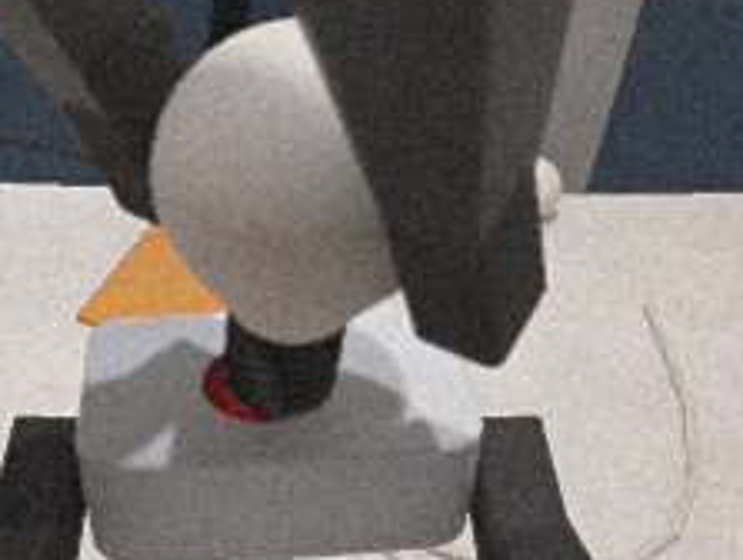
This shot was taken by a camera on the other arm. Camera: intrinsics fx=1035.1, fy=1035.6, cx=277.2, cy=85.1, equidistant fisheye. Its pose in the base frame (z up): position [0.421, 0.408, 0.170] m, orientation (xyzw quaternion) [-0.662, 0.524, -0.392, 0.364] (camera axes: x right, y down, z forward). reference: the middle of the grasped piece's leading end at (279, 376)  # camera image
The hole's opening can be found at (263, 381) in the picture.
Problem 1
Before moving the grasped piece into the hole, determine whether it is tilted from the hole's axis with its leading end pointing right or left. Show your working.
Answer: Leading end at (279, 376)
30 mm back along its center line: (307, 146)
If it were straight, that would be at (278, 115)
The difference has a component of 27.7 px right
At about 11.59 px/mm, that's 27.7 / 11.59 = 2.4 mm
Its back end leans asin(2.4 / 30) = 5° that way, so its leading end points left
Answer: left

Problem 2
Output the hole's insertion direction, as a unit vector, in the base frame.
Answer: [0.00, -0.14, -0.99]

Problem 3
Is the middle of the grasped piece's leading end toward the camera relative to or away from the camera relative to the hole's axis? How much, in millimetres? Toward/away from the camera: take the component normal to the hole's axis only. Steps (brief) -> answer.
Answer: Leading end at (279, 376), hole at (263, 381)
Gap along the axis ≈ 4.3 mm
Pushed straight in, it lands at (279, 406)
Its miss has a component of 25.8 px toward the camera
Scale that way ≈ 6.1 px/mm
Offset = 25.8 / 6.1 = 4.2 mm
Answer: toward, 4.2 mm

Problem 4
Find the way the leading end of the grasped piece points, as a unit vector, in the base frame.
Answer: [0.15, -0.04, -0.99]

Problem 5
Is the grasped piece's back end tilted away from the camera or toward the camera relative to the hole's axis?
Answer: toward

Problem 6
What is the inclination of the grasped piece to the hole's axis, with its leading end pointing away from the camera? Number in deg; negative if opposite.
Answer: 10

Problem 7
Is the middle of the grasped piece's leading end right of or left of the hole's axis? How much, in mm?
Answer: right, 1.7 mm

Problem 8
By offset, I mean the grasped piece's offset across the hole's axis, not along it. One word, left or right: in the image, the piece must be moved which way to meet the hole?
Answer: left

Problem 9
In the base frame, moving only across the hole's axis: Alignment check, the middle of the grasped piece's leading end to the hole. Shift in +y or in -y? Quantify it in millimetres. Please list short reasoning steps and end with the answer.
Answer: Move right ≈ -1.7 mm, along [0.15, -0.98, 0.14]
Move away from the camera ≈ 4.2 mm, along [0.99, 0.15, -0.02]
y: -1.7 × -0.98 + 4.2 × 0.15 = 2.3 mm
Answer: +y, 2.3 mm

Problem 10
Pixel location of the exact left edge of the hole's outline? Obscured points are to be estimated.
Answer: (201, 381)

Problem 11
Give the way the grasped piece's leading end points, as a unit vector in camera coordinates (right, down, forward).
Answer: [-0.08, 0.83, 0.56]

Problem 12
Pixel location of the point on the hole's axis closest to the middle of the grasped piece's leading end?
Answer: (262, 351)

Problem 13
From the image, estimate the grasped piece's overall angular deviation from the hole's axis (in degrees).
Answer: 11 deg
